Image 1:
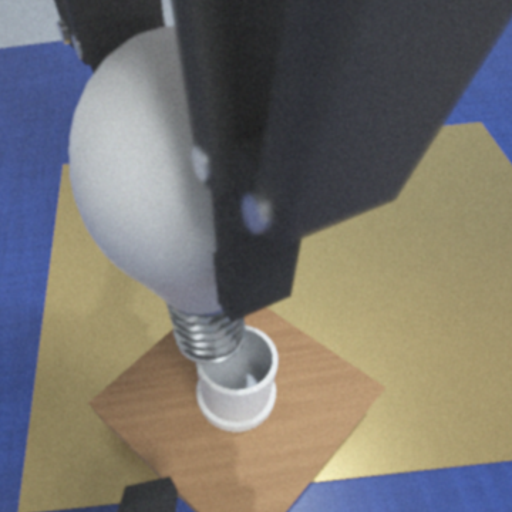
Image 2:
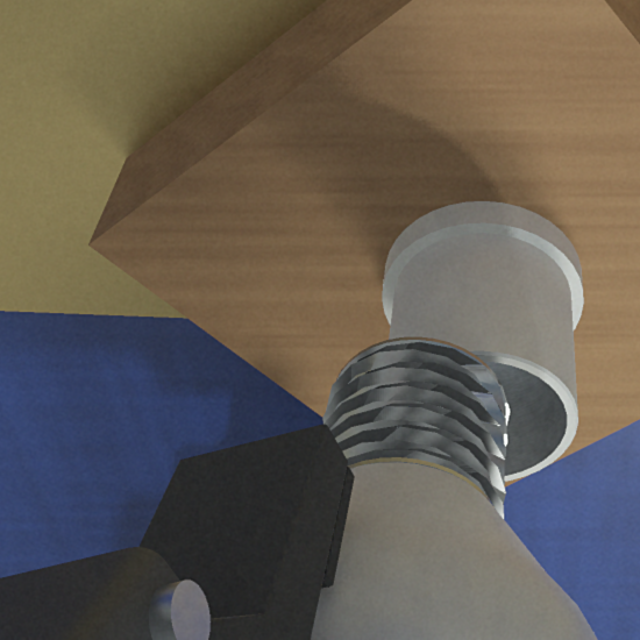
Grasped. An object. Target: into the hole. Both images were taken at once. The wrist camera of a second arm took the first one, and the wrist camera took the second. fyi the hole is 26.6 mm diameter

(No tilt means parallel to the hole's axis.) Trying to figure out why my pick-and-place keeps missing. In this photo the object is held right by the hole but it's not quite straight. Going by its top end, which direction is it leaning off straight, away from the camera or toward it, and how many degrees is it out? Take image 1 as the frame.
Away from the camera, 7°
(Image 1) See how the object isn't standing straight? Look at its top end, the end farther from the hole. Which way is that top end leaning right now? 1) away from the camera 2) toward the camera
1
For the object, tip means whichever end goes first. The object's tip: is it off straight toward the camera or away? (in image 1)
Toward, by 7°.
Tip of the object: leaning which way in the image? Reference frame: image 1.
Right
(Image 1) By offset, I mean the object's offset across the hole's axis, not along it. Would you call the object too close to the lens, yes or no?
No
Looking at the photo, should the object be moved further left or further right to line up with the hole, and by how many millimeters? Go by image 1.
Further right, 9.3 mm
